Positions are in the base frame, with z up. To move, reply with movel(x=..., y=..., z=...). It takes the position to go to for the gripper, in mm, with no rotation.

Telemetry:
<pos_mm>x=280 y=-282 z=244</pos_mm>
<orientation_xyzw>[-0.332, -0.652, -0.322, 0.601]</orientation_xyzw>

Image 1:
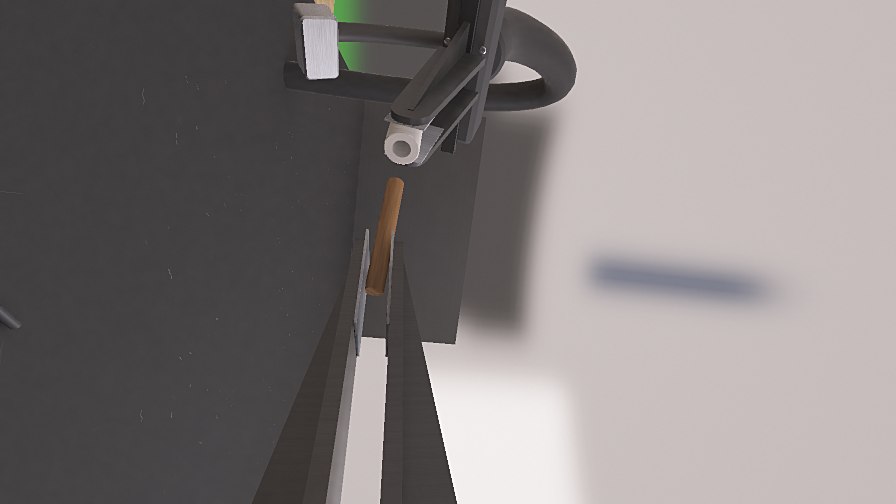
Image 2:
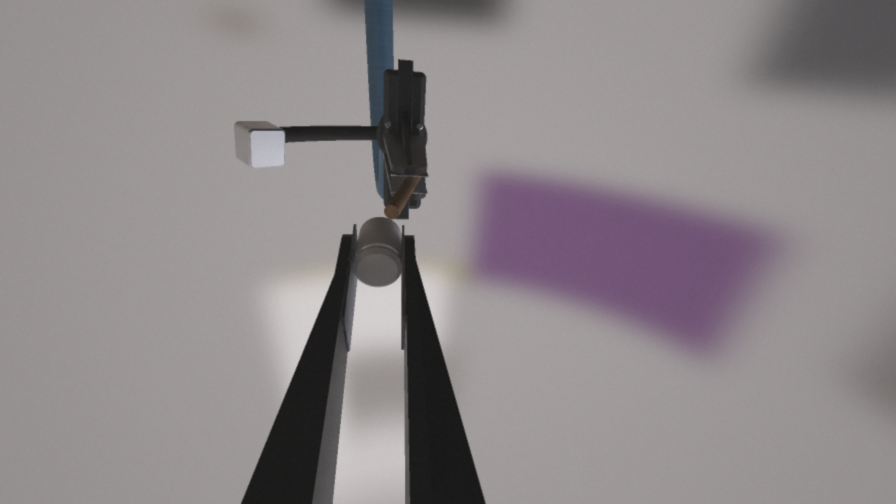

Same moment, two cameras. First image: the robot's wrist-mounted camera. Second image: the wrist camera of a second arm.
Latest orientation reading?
[-0.332, -0.652, -0.322, 0.601]
